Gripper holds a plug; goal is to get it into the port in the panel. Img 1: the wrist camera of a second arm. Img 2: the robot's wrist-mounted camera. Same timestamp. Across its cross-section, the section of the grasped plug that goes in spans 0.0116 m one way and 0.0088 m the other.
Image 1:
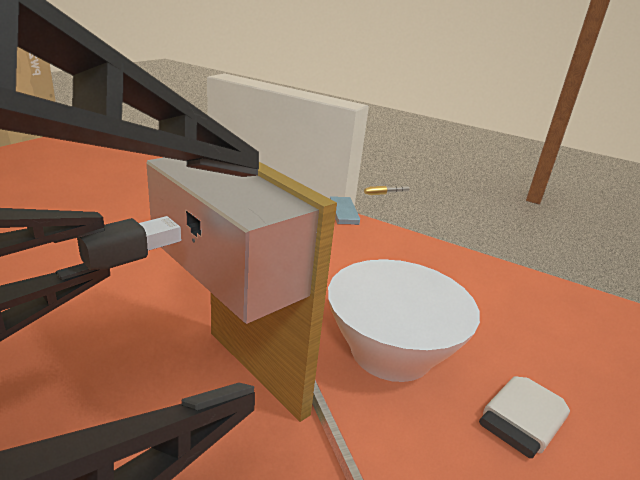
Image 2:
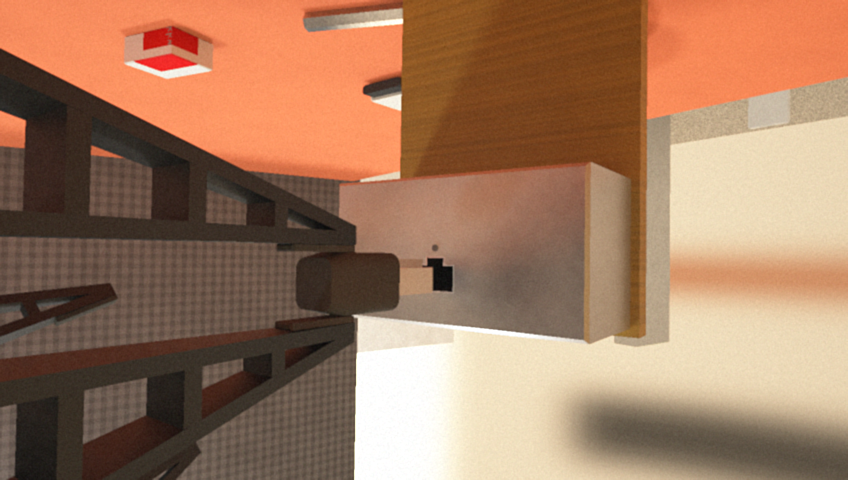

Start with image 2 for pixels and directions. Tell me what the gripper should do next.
It's lined up and straight, so push it straight in.
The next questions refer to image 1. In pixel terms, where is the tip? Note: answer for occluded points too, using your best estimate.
(174, 228)
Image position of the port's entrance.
(193, 223)
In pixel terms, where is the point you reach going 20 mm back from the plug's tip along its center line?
(127, 240)
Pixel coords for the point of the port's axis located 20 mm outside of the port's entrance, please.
(149, 234)
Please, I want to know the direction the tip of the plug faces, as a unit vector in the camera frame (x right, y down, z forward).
[0.74, -0.26, 0.62]
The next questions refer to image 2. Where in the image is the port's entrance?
(434, 278)
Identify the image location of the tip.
(415, 279)
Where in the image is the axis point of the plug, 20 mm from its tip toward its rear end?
(365, 281)
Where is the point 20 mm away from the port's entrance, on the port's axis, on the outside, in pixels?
(390, 280)
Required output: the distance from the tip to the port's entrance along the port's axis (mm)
9.0
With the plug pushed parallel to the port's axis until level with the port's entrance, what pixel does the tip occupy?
(434, 278)
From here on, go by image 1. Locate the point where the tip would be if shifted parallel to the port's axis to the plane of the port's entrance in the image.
(193, 223)
